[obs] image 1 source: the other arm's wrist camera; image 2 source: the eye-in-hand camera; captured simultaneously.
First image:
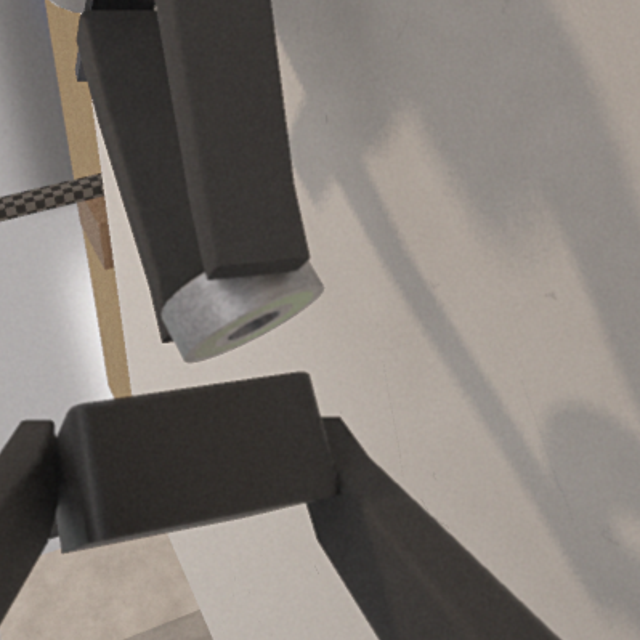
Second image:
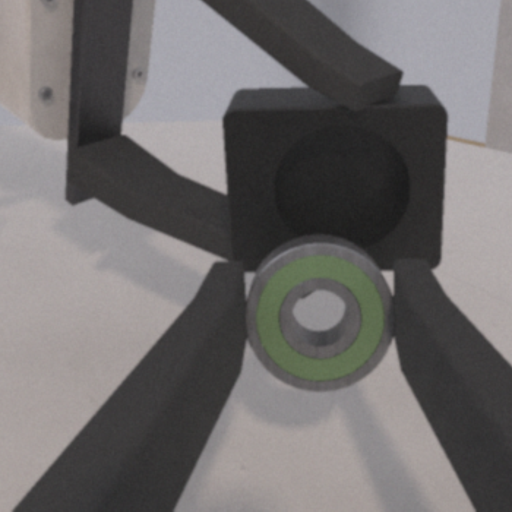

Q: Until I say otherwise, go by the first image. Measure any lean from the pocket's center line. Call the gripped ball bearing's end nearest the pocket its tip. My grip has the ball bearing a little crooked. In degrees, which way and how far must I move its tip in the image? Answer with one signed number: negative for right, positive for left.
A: 15°
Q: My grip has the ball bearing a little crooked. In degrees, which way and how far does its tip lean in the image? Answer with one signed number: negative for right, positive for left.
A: -15°
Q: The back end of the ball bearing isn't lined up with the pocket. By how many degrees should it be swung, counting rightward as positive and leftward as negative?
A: +15°
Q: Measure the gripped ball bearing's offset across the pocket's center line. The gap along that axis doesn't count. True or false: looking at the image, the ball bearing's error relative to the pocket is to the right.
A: True
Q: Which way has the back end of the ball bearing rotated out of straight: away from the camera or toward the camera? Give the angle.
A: Toward the camera, 3°
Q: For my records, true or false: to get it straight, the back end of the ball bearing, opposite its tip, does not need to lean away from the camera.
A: False
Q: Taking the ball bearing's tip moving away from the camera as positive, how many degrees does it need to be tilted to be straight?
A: -3°
